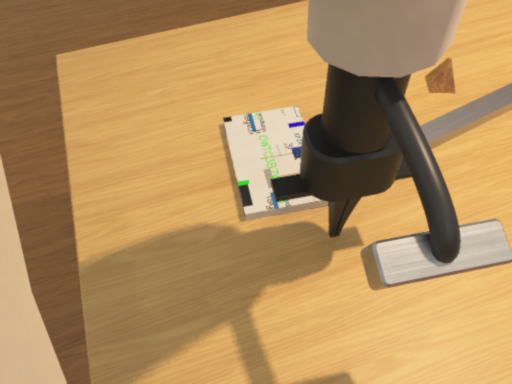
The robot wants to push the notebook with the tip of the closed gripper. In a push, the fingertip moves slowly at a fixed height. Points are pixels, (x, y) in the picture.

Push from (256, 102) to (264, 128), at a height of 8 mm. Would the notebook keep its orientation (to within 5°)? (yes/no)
yes
